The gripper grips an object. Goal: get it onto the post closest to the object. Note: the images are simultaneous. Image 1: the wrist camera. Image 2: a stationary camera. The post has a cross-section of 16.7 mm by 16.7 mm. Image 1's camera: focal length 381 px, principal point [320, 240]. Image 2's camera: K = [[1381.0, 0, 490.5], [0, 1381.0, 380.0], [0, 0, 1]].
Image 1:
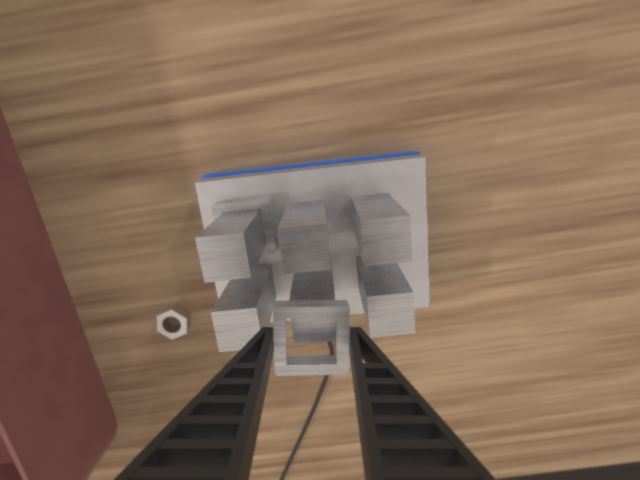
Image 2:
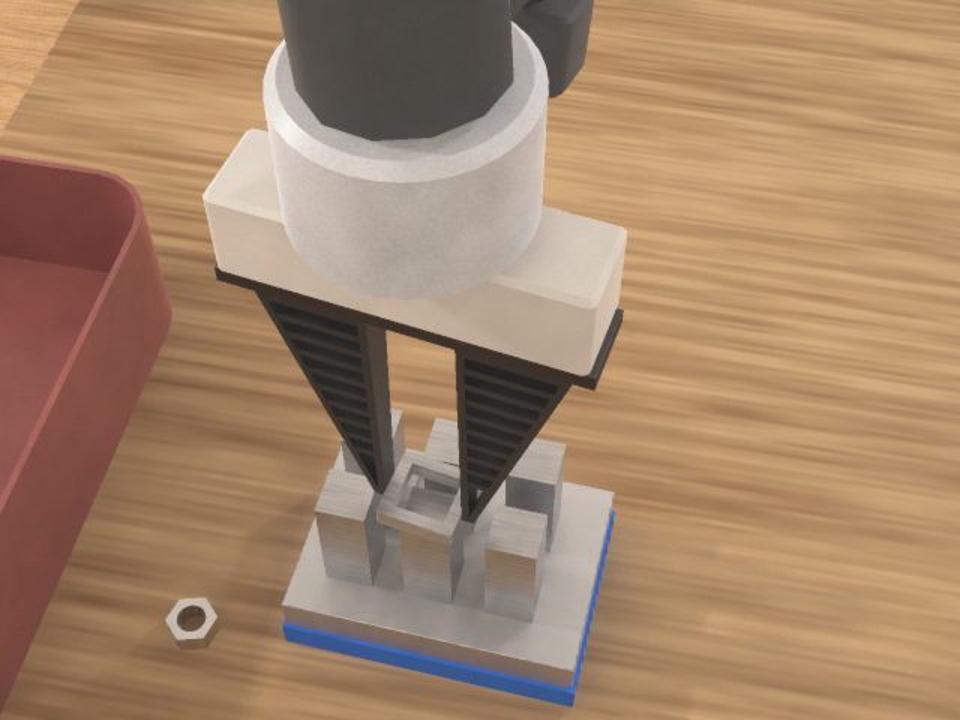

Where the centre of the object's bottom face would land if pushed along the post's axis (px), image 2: [428, 513]
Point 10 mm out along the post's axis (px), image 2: [430, 496]
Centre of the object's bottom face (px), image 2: [427, 503]
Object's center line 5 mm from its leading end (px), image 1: [311, 340]

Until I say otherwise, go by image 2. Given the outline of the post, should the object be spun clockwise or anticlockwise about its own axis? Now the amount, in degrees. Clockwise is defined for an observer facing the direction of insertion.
Anticlockwise, 6°

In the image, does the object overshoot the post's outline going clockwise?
Yes.

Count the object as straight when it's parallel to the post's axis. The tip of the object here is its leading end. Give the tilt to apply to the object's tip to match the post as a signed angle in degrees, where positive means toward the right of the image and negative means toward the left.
+3°

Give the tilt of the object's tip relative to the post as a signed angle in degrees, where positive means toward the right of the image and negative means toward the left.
-3°
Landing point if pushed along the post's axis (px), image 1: [311, 324]
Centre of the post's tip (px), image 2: [430, 512]
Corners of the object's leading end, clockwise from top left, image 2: [405, 460], [478, 484], [450, 547], [375, 521]
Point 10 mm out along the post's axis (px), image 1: [313, 337]
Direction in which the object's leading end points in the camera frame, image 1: [-0.03, -0.24, 0.97]
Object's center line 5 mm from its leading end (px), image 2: [427, 494]

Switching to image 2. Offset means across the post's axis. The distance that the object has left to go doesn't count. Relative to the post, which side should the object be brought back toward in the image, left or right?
Right

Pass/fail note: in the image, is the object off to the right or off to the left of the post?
Off to the left
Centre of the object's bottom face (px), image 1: [311, 333]

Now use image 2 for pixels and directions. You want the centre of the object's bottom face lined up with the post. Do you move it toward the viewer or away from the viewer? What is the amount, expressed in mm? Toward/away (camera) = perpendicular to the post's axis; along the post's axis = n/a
Away, 0.2 mm

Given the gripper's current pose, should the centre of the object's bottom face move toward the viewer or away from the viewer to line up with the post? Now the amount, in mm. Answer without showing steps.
Away, 0.2 mm
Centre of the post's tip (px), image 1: [313, 322]

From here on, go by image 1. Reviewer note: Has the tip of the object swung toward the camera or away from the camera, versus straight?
The tip has swung 3° away from the camera.
